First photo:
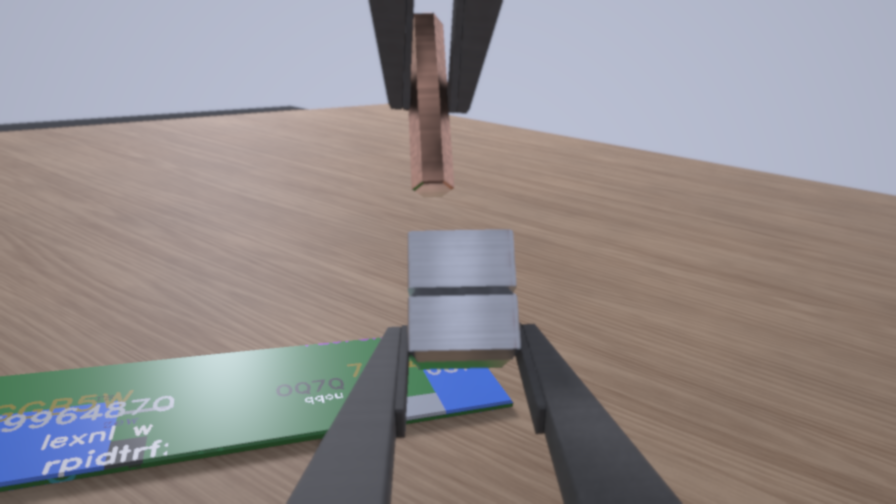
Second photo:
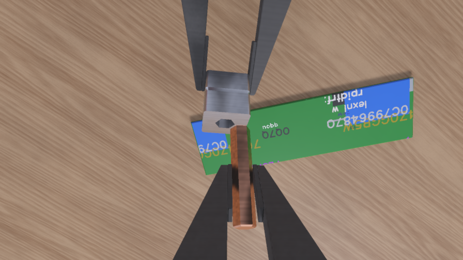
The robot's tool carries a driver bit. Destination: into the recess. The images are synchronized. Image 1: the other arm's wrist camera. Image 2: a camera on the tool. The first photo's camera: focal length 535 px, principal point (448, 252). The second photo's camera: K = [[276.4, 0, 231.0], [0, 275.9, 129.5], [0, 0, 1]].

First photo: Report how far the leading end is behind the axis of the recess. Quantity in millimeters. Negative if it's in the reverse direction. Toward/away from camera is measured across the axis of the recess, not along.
-10
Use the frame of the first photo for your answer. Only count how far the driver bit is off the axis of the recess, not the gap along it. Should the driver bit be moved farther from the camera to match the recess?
Yes
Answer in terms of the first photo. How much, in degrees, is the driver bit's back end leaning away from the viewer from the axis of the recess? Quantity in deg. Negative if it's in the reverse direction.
0
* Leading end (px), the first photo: (433, 190)
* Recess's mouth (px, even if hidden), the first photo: (458, 245)
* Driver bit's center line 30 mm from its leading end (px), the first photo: (425, 58)
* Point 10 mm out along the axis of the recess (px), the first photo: (457, 200)
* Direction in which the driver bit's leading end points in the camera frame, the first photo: [0.06, 0.95, -0.30]
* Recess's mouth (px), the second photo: (225, 123)
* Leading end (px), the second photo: (239, 128)
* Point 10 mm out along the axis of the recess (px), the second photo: (224, 143)
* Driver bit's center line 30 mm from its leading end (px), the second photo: (243, 202)
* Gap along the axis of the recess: 8 mm
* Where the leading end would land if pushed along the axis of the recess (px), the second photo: (239, 112)
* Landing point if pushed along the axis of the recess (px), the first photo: (433, 229)
